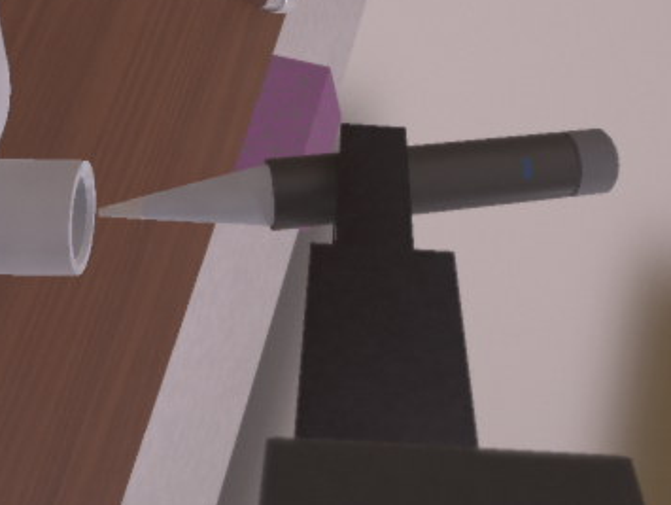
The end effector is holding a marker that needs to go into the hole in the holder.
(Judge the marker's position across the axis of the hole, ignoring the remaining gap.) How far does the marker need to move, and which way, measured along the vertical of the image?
0.8 mm toward the bottom
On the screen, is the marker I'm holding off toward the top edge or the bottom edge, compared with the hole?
top
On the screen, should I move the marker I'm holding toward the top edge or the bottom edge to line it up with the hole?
bottom
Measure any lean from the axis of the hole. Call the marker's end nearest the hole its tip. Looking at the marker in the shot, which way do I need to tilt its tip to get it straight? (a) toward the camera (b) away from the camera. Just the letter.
b
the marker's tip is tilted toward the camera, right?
yes
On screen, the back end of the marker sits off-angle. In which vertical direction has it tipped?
Up
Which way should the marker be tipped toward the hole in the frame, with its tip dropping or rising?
rising
